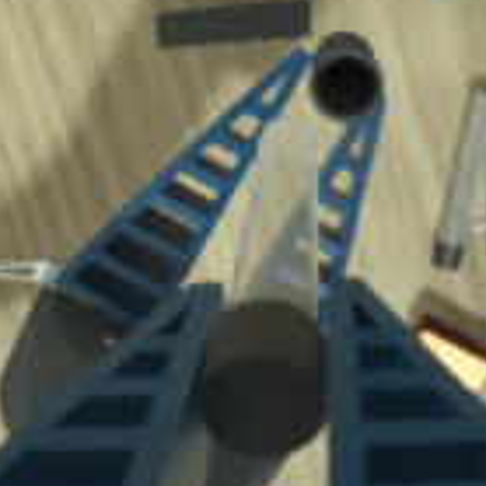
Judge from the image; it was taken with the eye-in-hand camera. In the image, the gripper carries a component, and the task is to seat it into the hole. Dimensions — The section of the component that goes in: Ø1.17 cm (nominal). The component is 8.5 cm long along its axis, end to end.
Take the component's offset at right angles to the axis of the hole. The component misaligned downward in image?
Yes

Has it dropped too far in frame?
Yes

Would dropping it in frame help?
No

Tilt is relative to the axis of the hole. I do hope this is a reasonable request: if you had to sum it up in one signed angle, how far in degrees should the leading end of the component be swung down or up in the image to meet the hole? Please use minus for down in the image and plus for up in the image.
-6.5°

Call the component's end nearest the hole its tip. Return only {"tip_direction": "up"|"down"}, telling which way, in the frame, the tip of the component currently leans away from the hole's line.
{"tip_direction": "up"}

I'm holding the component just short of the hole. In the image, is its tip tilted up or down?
Up

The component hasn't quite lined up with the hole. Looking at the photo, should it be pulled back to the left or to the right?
It should be pulled back to the right.
